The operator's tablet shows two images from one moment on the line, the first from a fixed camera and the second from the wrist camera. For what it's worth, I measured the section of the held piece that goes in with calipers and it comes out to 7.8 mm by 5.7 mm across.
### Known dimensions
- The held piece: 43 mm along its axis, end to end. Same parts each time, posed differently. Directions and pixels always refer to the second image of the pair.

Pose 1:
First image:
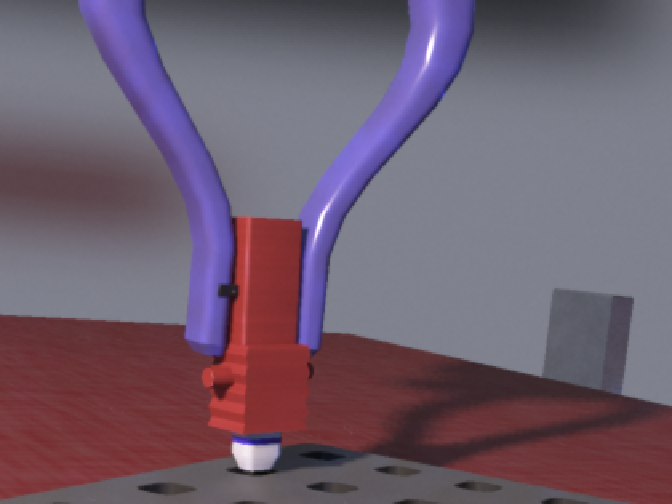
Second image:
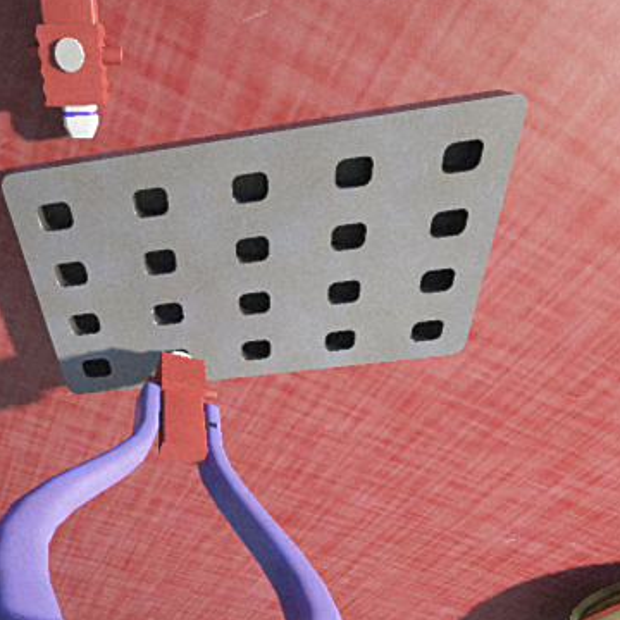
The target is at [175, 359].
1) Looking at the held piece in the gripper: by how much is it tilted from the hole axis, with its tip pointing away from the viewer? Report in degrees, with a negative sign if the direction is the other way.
-2

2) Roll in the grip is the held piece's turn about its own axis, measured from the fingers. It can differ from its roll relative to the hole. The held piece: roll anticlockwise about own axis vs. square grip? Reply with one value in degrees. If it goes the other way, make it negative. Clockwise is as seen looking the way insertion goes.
+9

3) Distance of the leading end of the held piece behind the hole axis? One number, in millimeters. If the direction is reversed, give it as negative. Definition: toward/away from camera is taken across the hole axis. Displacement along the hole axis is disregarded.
-2

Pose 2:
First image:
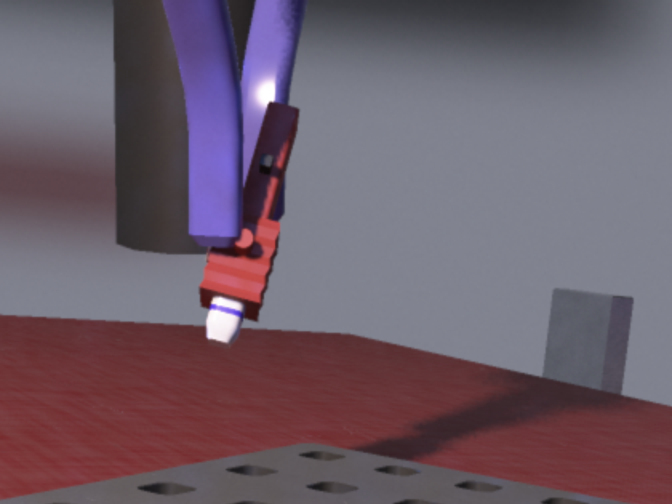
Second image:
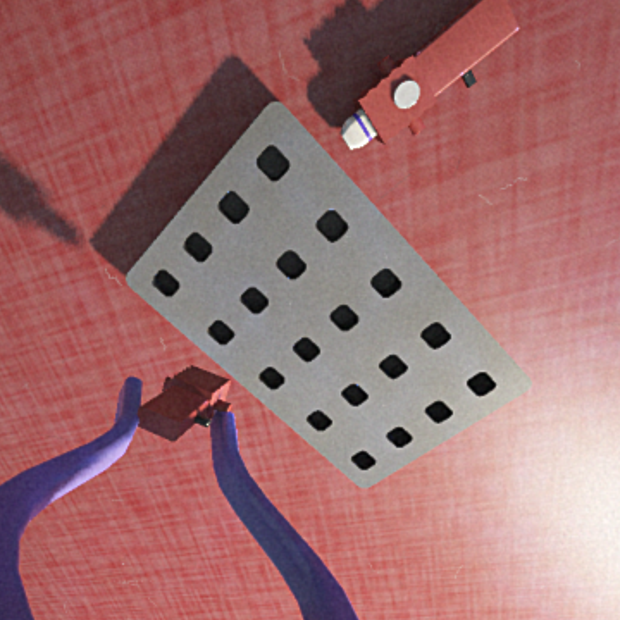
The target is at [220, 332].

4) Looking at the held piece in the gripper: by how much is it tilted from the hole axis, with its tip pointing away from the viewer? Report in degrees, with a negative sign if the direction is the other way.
+12

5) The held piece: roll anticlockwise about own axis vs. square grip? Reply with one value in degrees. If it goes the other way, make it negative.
+11

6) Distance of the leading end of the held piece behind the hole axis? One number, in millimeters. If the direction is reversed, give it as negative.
+8

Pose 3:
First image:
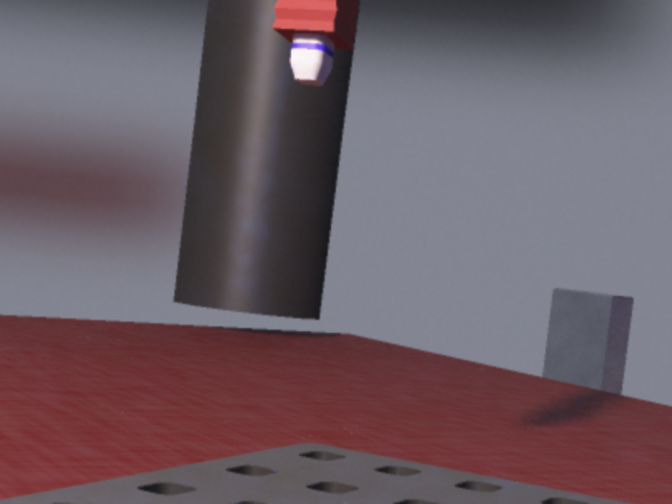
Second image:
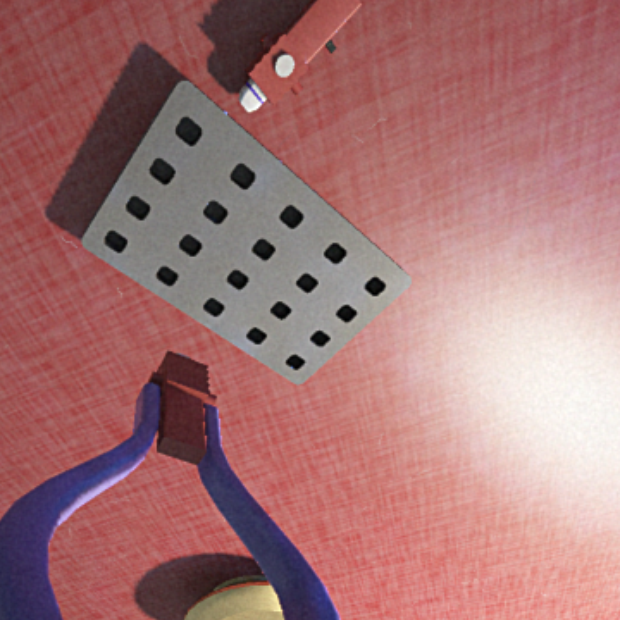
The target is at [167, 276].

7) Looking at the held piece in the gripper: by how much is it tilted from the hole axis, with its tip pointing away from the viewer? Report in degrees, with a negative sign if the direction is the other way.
+2

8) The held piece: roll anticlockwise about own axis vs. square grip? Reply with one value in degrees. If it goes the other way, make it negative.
0

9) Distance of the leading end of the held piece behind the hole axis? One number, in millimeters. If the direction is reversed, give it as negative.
-3

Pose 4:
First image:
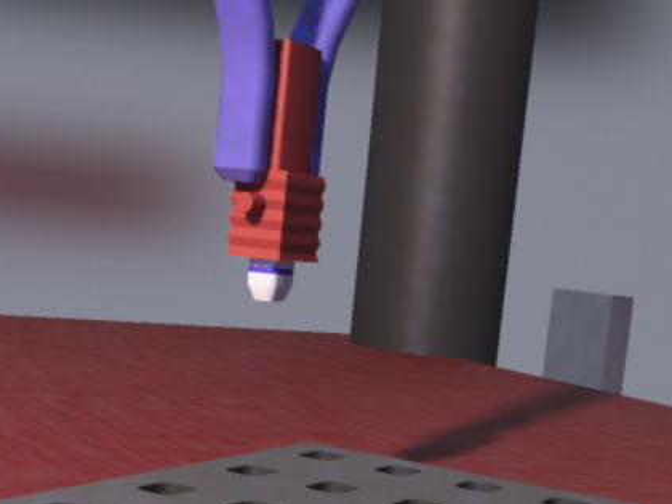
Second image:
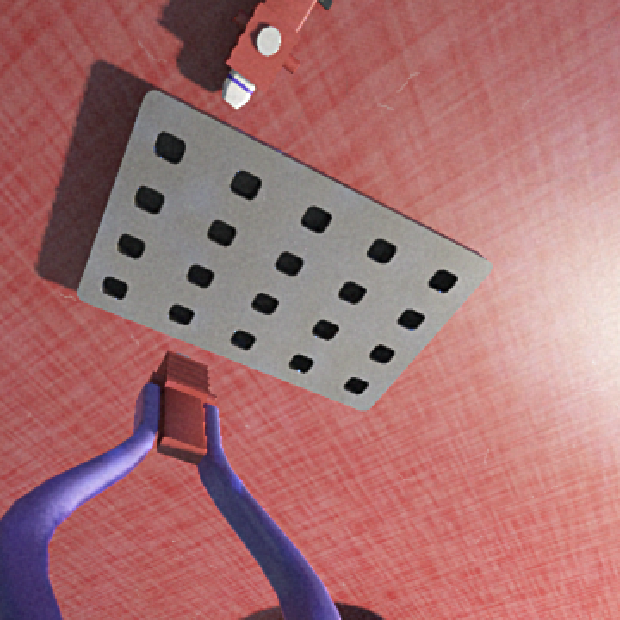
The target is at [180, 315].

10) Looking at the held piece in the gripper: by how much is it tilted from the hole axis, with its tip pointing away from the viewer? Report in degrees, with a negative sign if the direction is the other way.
0

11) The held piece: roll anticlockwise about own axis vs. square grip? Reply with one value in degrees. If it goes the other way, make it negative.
0

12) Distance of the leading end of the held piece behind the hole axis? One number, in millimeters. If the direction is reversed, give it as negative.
0
